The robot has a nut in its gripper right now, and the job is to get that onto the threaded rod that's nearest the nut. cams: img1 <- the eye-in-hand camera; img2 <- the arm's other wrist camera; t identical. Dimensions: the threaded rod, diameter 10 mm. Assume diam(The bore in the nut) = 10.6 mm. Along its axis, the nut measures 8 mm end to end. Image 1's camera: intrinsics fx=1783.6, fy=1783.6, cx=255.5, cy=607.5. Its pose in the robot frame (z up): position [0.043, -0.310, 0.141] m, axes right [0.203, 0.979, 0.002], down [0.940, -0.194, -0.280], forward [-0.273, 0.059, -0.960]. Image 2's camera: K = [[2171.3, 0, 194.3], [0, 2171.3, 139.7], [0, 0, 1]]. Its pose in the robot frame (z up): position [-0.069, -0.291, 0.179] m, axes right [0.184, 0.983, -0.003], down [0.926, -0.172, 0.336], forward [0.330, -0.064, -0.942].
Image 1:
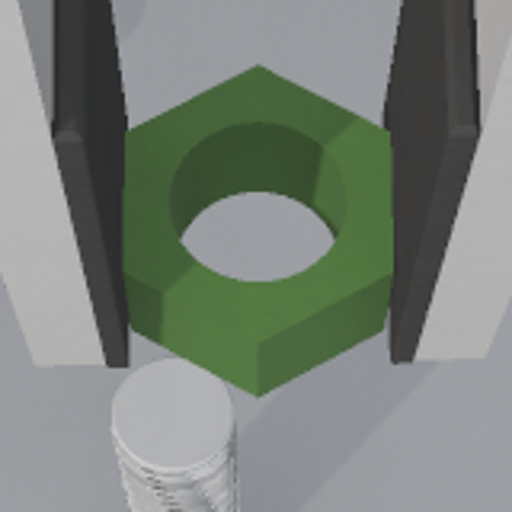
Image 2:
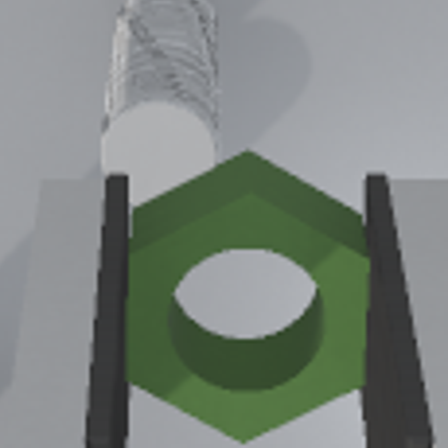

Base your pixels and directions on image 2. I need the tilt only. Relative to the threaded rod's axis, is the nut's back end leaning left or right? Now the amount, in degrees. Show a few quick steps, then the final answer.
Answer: Leading end at (244, 270)
10 mm back along its center line: (247, 330)
If it were straight, that would be at (247, 329)
The difference has a component of 0.3 px left
At about 15.08 px/mm, that's 0.3 / 15.08 = 0.0 mm
Its back end leans asin(0.0 / 10) = 0° that way
Answer: 0°

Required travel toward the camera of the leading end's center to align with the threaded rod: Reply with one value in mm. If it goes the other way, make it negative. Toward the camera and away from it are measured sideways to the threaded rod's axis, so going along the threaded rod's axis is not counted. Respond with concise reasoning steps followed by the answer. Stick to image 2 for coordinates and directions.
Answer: Image 2: leading end at (244, 270), threaded rod at (159, 156)
Image 1: leading end at (257, 266), threaded rod at (173, 412)
Let g be the gap along the axis, d the offset away from image 2's camera, and s the offset to the right in image 2
s ≈ 6.4 mm
In image 2 it looks 7.7 mm out along the axis: 0.34 g + 0.94 d - 0.05 s = 7.7
In image 1 it looks 8.7 mm out along the axis: 0.38 g - 0.92 d - 0.09 s = 8.7
Solving: g = 24.0 mm, d = -0.2 mm
Answer: -0.2

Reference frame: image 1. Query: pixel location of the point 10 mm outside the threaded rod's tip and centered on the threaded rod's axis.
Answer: (167, 358)

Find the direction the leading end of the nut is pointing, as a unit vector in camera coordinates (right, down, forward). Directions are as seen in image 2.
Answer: [0.00, -0.34, 0.94]

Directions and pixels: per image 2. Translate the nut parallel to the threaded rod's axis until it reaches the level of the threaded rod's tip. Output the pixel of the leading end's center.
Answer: (239, 155)

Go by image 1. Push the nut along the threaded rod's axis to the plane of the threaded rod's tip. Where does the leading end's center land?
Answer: (256, 409)
